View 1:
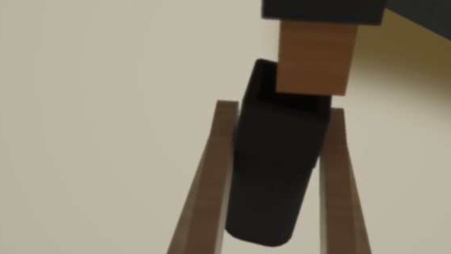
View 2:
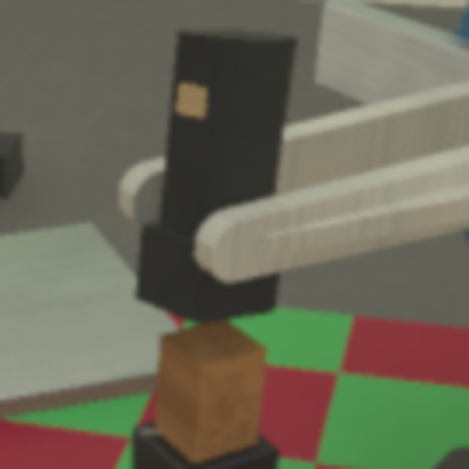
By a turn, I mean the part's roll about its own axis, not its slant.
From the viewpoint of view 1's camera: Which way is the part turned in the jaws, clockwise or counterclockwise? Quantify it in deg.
clockwise, 6°
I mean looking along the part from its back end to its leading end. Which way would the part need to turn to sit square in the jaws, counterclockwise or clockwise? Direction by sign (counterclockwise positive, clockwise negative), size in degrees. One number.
-6
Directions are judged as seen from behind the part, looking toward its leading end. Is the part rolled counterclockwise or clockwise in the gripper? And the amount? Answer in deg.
counterclockwise, 6°
